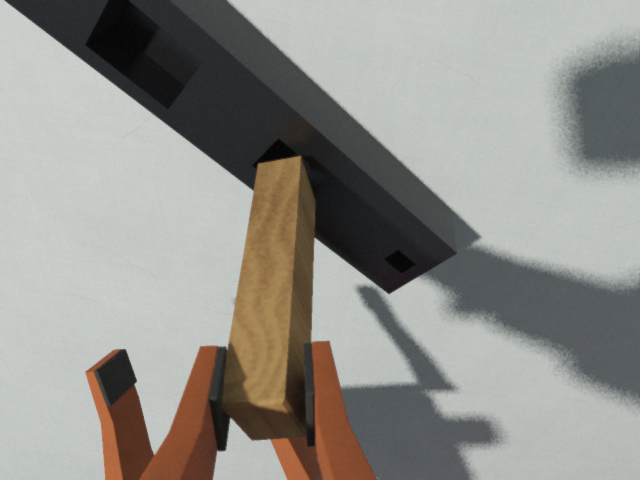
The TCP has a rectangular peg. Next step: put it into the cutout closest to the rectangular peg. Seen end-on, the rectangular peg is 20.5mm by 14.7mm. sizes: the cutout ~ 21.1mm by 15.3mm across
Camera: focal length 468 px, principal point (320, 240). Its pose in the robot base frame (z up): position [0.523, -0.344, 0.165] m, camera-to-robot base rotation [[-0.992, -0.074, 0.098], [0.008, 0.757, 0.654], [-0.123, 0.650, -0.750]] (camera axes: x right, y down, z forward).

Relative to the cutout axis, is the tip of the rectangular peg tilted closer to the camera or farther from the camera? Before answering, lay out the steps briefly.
Tip at (288, 181)
50 mm back along its center line: (277, 300)
If it were straight, that would be at (255, 286)
The difference has a component of 8.6 px farther from the camera
At about 2.45 px/mm, that's 8.6 / 2.45 = 3.5 mm
Its rear end leans asin(3.5 / 50) = 4° that way, so its tip points closer to the camera
So: closer
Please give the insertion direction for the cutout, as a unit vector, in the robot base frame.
[0.00, 0.00, -1.00]
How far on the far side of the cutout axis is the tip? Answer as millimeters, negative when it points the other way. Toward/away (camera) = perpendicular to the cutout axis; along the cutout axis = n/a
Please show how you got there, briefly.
Tip at (288, 181), cutout at (288, 171)
Gap along the axis ≈ 3.6 mm
Pushed straight in, it lands at (289, 176)
Its miss has a component of 4.1 px farther from the camera
Scale that way ≈ 2.36 px/mm
Offset = 4.1 / 2.36 = 1.7 mm
So: 1.7
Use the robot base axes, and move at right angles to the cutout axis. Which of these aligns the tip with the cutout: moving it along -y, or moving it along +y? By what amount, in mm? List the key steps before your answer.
Move right ≈ -1.0 mm, along [-0.95, 0.30, 0.00]
Move farther from the camera ≈ -1.7 mm, along [0.30, 0.95, 0.00]
y: -1.0 × 0.3 + -1.7 × 0.95 = -1.9 mm
So: -y, 1.9 mm
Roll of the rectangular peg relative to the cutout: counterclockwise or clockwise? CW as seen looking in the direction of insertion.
clockwise
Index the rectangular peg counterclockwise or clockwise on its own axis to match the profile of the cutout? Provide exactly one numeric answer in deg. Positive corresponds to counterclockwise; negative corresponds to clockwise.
35
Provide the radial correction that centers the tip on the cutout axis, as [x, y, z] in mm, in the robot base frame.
[0.4, -2.0, 0.0]
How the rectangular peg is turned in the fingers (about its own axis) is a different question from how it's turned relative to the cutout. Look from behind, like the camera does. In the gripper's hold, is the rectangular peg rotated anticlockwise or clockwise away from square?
It's rotated anticlockwise by 14 degrees.
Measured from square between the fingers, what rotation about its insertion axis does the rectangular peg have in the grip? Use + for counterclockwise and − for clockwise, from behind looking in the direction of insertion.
14°
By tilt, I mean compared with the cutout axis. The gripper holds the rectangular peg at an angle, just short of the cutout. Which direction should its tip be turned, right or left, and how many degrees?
Right, 8 degrees
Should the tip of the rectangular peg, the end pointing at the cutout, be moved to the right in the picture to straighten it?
Yes
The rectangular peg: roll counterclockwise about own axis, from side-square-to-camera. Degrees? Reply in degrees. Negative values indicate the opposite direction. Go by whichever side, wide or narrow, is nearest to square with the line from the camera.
20
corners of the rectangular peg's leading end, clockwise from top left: (261, 163), (299, 156), (312, 198), (277, 204)
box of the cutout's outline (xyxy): [251, 138, 325, 201]
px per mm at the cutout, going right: 2.9
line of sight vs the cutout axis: 34°
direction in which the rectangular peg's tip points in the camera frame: [0.01, -0.73, 0.68]
